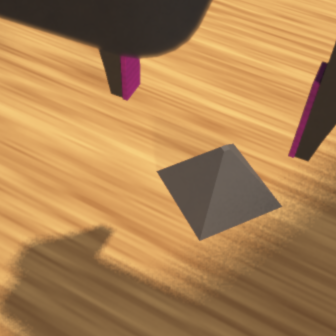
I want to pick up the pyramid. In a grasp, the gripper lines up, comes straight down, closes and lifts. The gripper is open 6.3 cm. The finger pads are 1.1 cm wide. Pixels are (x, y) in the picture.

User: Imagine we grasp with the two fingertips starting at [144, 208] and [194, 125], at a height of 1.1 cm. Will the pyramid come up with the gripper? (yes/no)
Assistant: no
